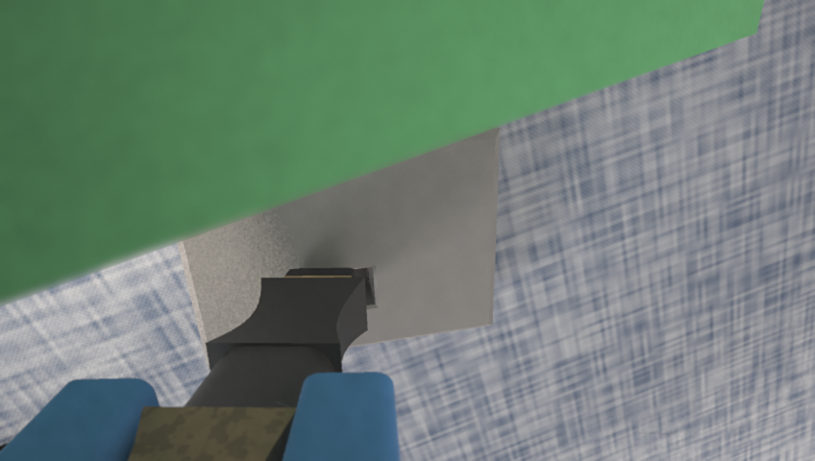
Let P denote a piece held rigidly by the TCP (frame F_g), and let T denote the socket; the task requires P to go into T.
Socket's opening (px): (342, 291)
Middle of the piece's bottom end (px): (326, 282)
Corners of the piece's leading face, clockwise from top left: (302, 267), (349, 267), (351, 296), (304, 296)
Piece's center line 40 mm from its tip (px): (254, 417)
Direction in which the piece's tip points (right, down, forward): [0.05, -0.30, 0.95]
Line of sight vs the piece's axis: 26°
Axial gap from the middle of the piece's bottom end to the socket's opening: 1.6 mm
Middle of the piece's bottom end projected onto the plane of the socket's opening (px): (326, 277)
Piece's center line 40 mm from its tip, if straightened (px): (347, 443)
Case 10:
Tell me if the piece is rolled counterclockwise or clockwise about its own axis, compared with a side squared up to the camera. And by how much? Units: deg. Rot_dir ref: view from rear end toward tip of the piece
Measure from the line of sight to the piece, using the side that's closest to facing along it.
Counterclockwise, 30°
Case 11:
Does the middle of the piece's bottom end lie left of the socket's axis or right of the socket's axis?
Left
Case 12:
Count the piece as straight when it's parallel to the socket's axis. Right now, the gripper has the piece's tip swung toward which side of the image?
Right
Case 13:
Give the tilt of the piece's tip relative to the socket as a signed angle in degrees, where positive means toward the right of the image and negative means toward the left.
+15°
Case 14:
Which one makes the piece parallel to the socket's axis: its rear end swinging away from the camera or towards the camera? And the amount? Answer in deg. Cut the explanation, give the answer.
Away, 8°
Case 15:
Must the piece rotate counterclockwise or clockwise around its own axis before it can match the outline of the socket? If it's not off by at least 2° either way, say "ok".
ok
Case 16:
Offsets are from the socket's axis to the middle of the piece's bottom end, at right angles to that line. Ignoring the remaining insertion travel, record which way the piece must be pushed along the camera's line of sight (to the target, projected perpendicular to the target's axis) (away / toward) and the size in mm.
Away, 3.7 mm
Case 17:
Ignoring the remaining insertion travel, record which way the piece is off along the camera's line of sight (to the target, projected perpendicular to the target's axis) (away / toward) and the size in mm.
Toward, 3.7 mm
